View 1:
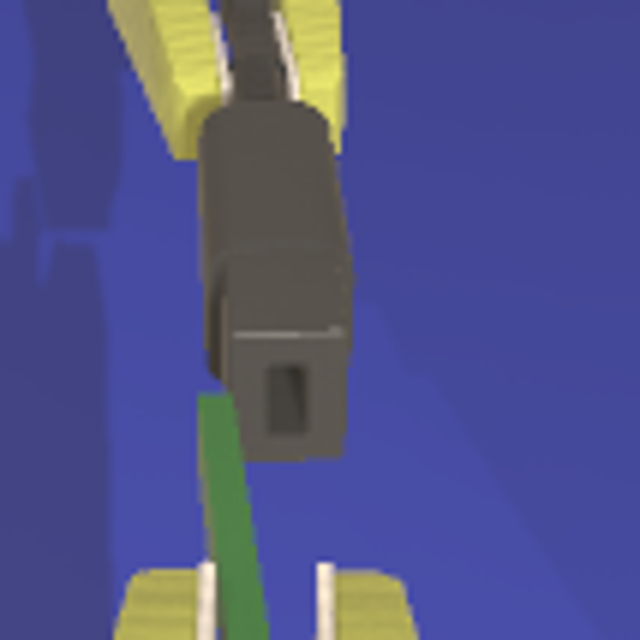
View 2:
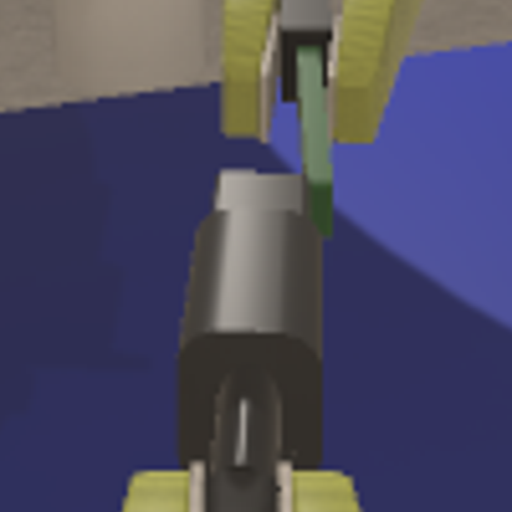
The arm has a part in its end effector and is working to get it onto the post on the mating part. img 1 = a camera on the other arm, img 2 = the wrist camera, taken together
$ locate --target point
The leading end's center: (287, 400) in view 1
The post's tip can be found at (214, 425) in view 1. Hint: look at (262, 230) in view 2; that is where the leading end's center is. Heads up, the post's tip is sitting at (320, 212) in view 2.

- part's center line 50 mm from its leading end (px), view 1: (255, 78)
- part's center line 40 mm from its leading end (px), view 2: (245, 466)
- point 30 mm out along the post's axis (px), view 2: (335, 394)
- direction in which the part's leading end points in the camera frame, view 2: [0.07, -0.28, 0.96]
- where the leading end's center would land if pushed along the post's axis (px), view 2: (261, 214)
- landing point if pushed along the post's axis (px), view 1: (292, 423)
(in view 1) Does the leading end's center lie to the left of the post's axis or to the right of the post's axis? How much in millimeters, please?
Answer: right, 6.4 mm
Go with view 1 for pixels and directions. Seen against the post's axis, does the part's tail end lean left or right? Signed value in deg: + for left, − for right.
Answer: -3.7
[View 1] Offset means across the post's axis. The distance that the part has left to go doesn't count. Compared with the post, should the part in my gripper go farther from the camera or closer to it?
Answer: It should go closer to the camera.
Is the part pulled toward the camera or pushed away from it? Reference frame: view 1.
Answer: pushed
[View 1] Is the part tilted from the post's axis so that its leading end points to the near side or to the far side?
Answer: far side
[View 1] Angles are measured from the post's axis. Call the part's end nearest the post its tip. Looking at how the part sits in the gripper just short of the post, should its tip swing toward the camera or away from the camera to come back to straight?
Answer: Its tip should swing 4.3° toward the camera.
